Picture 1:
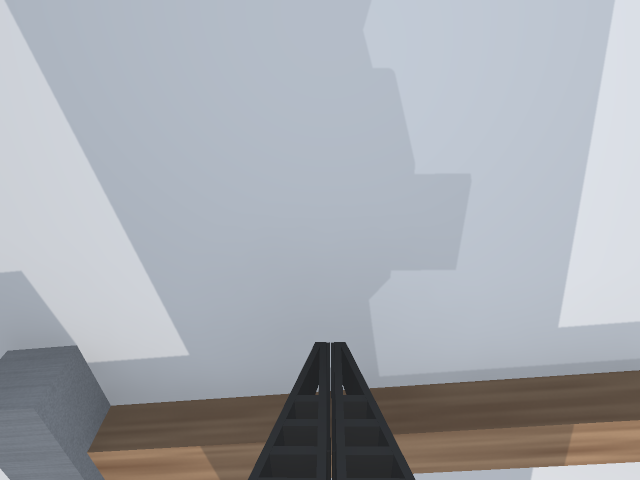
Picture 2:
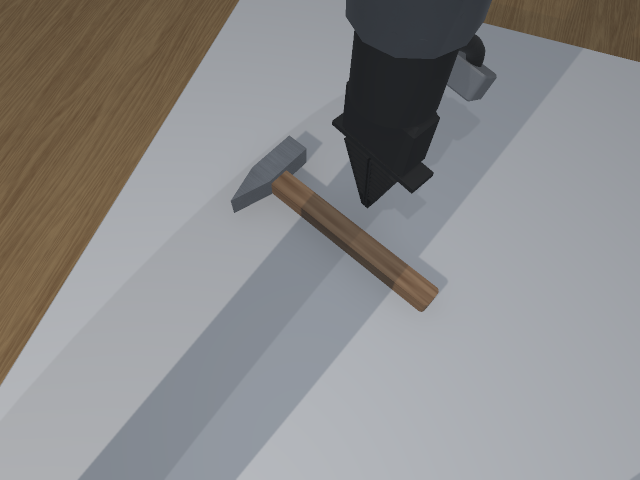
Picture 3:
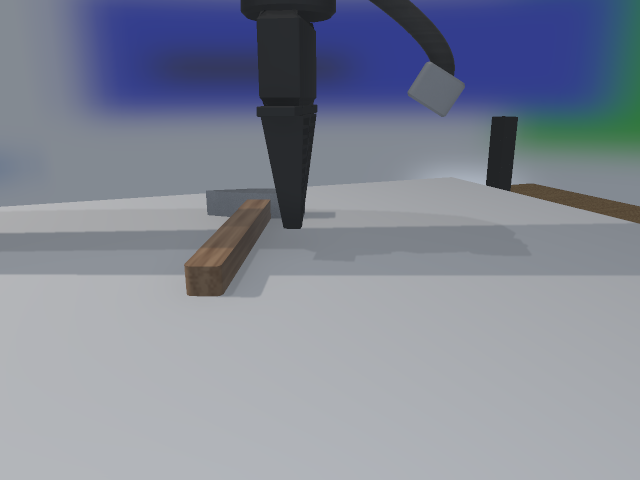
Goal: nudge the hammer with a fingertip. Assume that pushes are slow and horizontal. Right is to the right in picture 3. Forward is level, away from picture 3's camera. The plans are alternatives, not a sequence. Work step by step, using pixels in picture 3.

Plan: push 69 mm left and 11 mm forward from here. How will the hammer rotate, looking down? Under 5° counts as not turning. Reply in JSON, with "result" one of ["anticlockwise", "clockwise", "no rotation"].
Center of mass: [261, 206]
Path: [292, 227] to [200, 224]
Looking along the push, its line passes 73 mm left of the center of mass.
Pushing on the left turns it clockwise.
Answer: {"result": "clockwise"}

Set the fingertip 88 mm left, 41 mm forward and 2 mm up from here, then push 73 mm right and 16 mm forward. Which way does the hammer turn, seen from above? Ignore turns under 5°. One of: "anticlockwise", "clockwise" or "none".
Center of mass: [261, 206]
Path: [186, 213] to [279, 208]
Looking along the push, its line passes 26 mm right of the center of mass.
Pushing on the right turns it counterclockwise.
Answer: anticlockwise
